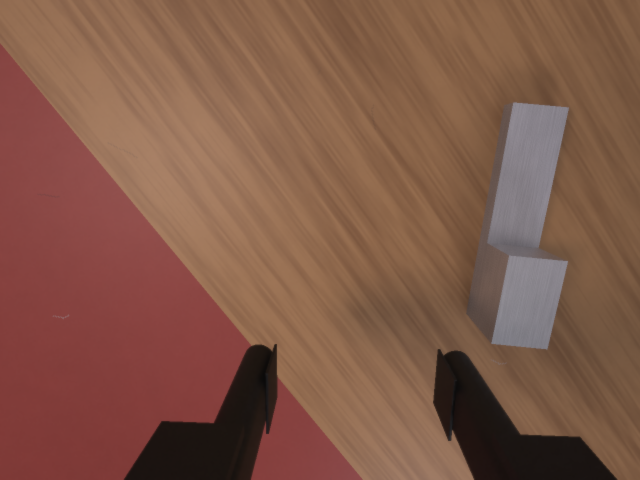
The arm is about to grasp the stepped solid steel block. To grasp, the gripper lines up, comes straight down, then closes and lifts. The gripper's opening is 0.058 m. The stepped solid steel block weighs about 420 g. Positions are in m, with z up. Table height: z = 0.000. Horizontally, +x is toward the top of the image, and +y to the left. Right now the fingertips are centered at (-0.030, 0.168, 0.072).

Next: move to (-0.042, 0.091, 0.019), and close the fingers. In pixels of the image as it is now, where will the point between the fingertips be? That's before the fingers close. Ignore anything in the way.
(503, 340)

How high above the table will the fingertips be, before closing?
0.019 m

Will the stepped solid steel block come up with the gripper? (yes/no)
yes

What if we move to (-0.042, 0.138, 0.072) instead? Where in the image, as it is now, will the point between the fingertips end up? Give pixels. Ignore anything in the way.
(435, 404)

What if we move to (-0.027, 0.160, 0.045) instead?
(370, 332)

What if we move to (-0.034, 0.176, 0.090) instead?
(332, 412)
